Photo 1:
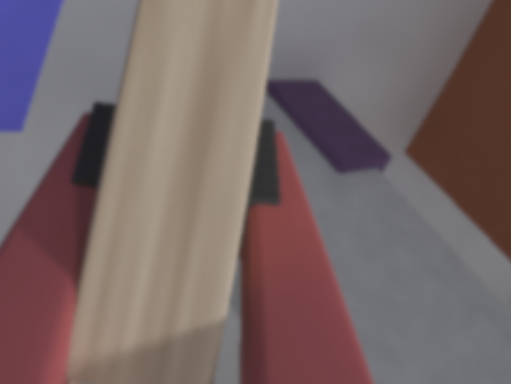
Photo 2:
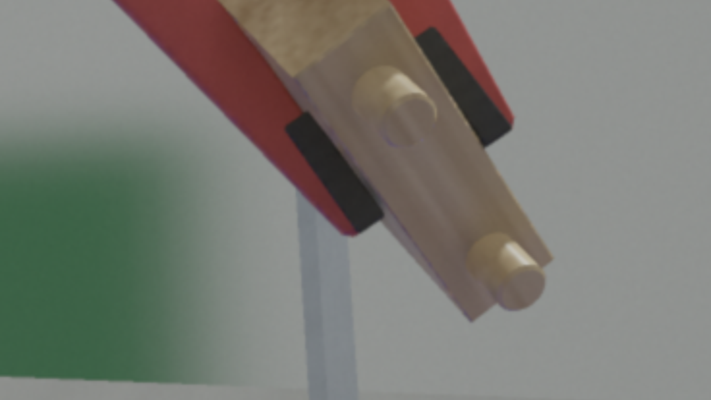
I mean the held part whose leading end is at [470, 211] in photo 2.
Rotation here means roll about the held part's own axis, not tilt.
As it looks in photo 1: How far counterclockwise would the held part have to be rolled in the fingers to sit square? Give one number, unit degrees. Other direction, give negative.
5

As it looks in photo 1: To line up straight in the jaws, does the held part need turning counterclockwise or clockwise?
counterclockwise

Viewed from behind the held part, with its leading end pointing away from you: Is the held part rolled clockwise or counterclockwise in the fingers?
clockwise

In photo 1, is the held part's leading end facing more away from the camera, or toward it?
away

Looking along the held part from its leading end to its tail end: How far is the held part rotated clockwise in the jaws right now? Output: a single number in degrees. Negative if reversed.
-5
